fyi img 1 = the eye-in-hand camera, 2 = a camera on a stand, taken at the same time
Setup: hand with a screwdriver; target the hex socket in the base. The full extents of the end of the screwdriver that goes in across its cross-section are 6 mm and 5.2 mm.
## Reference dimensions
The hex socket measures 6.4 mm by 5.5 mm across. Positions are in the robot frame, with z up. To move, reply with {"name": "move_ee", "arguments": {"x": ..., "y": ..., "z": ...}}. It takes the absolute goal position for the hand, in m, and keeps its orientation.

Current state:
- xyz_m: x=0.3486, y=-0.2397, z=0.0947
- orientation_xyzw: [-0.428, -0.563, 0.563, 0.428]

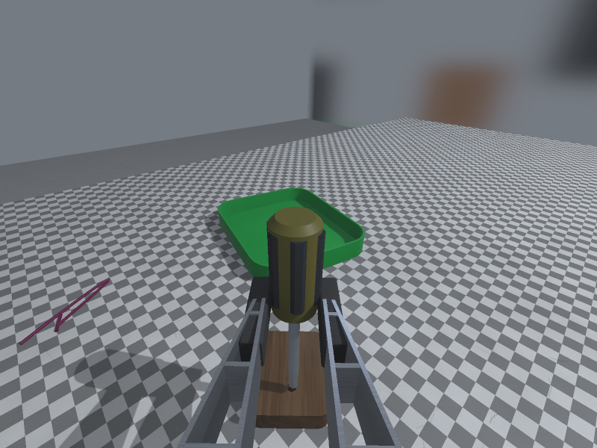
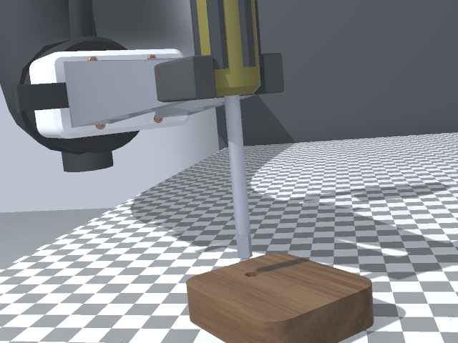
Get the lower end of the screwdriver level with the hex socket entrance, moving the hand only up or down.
{"name": "move_ee", "arguments": {"x": 0.3486, "y": -0.2397, "z": 0.0877}}

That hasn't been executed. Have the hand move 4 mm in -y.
{"name": "move_ee", "arguments": {"x": 0.3486, "y": -0.2437, "z": 0.0947}}
